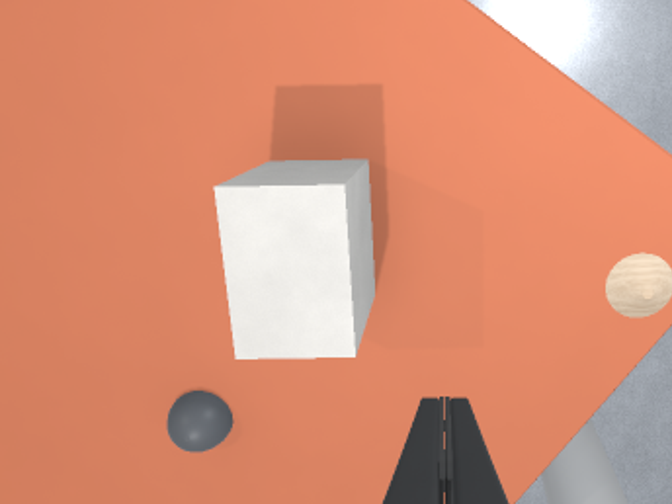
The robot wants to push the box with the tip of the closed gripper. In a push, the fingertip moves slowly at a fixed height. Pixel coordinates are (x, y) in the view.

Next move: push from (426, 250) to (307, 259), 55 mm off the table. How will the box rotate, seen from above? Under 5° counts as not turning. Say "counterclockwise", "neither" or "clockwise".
neither
